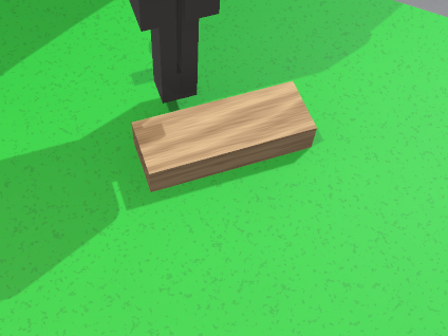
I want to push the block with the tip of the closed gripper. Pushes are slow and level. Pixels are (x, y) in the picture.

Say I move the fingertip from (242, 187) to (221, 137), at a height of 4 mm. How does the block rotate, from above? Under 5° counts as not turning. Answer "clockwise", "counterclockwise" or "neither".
neither
